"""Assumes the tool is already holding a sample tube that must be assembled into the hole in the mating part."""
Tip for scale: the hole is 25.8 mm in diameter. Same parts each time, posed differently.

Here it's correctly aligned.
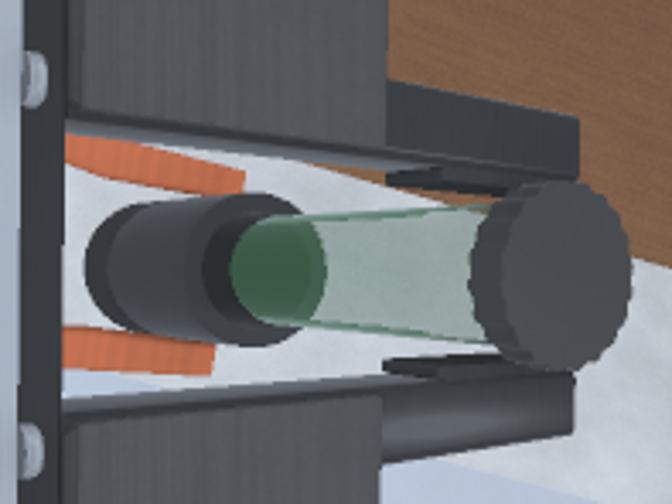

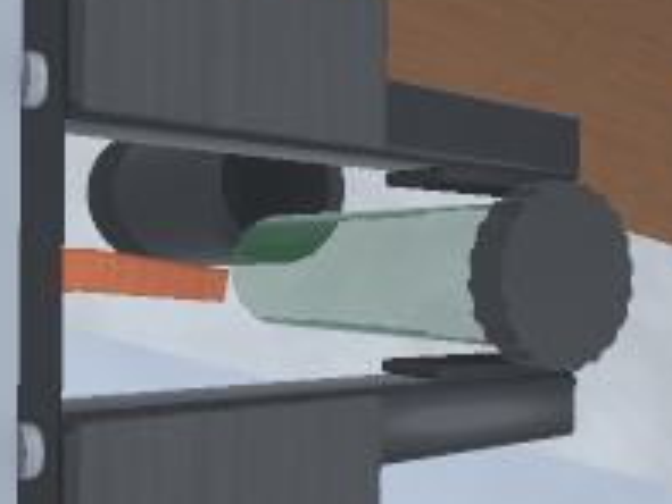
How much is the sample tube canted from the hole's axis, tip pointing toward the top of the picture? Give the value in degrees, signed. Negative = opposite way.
+1

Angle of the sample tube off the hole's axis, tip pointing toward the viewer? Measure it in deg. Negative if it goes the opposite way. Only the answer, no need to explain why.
-2
